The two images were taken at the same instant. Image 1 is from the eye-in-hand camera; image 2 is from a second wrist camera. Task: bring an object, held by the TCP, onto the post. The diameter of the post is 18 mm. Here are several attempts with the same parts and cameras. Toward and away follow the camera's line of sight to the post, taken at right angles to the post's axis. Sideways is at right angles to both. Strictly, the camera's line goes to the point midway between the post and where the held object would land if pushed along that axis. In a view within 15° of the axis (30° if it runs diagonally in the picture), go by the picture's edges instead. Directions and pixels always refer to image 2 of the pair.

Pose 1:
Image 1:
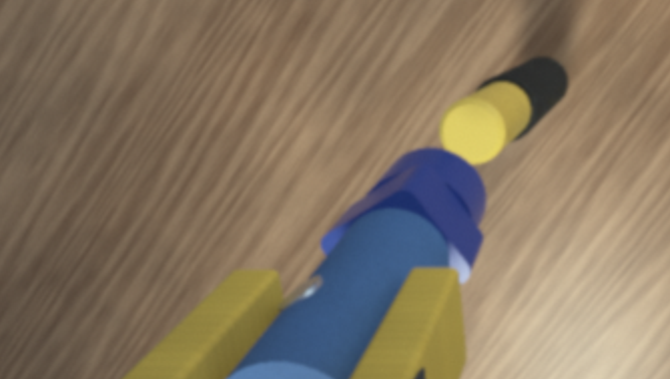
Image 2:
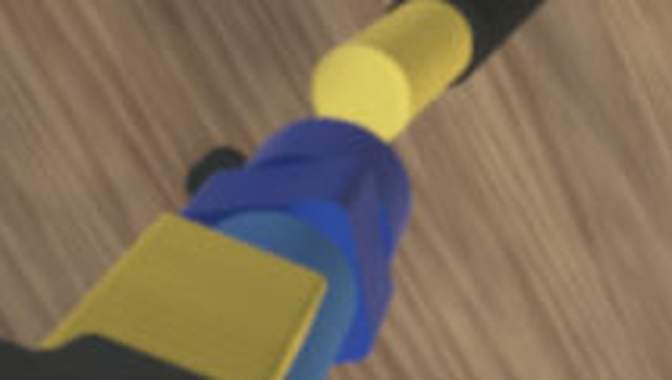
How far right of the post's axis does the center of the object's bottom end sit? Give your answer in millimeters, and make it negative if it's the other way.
8.0
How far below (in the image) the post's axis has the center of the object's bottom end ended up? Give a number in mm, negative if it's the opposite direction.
4.1
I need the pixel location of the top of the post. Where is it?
[356, 98]
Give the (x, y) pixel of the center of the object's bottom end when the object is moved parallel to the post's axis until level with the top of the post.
[403, 124]

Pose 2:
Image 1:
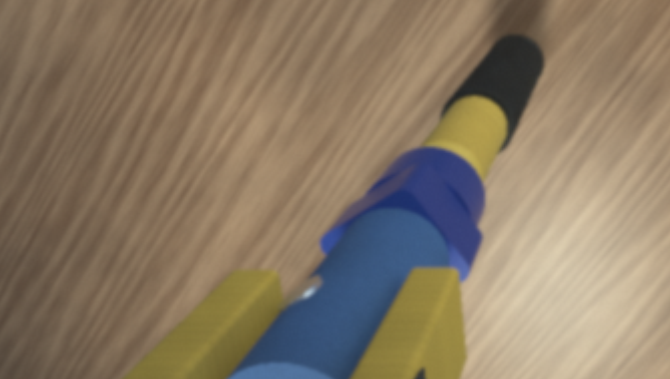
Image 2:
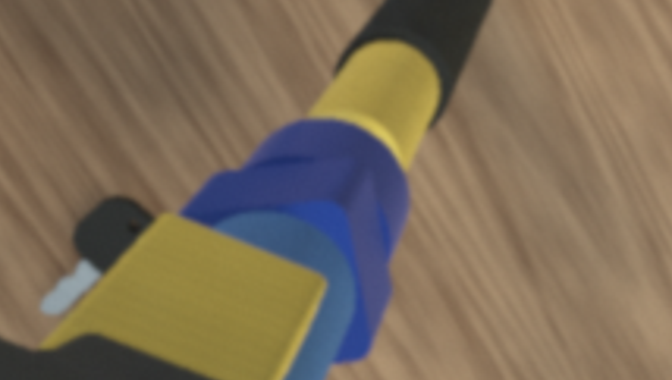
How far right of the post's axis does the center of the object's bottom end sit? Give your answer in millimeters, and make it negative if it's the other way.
0.2
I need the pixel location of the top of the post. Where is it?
[340, 170]
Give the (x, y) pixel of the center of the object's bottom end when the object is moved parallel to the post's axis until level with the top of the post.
[342, 170]
